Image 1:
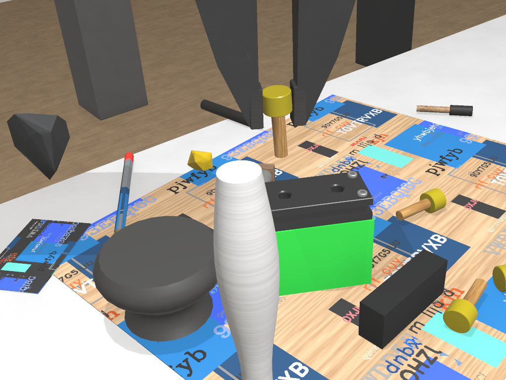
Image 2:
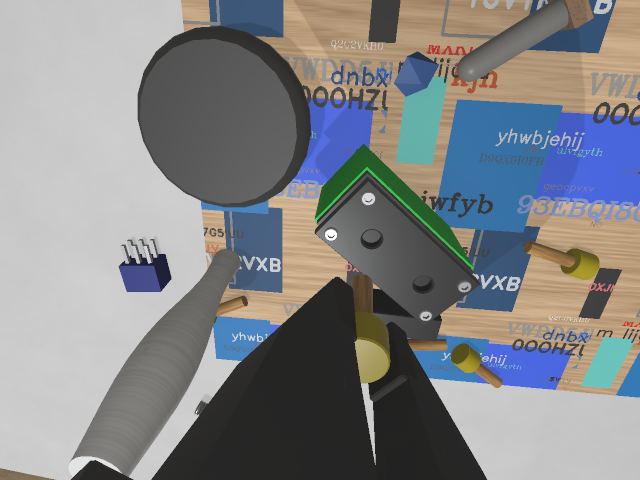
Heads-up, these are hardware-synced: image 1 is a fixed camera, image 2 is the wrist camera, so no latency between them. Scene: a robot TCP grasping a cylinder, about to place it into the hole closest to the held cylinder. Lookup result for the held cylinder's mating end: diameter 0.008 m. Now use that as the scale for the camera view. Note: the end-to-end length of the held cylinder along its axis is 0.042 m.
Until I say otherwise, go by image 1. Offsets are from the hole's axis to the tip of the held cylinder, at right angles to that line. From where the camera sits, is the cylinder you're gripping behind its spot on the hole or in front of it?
In front

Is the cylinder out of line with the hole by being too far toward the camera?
Yes

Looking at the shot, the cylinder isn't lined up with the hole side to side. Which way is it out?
Left

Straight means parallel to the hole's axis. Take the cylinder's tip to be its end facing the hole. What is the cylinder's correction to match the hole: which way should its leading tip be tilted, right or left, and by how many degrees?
Left, 1.8 degrees

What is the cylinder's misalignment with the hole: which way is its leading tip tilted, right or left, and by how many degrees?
Right, 1.8 degrees

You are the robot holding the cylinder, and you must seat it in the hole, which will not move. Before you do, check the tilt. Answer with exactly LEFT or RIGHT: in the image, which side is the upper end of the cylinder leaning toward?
LEFT

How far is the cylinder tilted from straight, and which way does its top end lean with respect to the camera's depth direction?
1.8 degrees, top end toward the camera

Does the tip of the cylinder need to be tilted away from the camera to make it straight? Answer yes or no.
no
